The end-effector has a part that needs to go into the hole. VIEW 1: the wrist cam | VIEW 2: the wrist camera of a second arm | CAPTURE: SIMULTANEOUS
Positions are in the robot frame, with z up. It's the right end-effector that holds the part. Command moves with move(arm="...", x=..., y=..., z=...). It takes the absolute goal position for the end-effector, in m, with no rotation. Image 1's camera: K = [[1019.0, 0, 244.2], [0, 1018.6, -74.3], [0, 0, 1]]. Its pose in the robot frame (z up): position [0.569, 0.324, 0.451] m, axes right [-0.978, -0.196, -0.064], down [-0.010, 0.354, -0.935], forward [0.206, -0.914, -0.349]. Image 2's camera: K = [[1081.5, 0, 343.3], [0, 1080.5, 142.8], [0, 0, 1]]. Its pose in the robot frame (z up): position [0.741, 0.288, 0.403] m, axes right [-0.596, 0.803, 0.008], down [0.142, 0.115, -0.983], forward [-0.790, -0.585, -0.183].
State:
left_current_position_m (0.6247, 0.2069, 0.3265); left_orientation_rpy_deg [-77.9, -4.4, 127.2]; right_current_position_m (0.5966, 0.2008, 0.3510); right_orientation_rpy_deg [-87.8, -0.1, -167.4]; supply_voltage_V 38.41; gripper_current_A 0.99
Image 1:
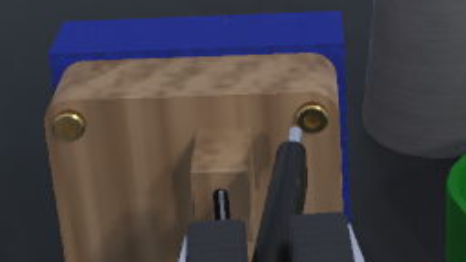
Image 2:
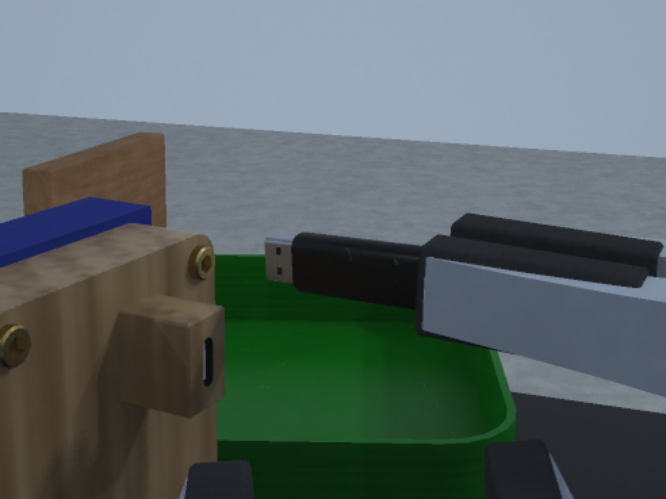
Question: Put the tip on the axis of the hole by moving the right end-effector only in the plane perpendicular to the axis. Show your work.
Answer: Now at (0.5966, 0.2008, 0.3510)
Move by (0.0150, 0.0023, -0.0152)
x: 0.5966 + 0.0150 = 0.6116
y: 0.2008 + 0.0023 = 0.2031
z: 0.3510 - 0.0152 = 0.3358
Answer: move(arm="right", x=0.6116, y=0.2031, z=0.3358)
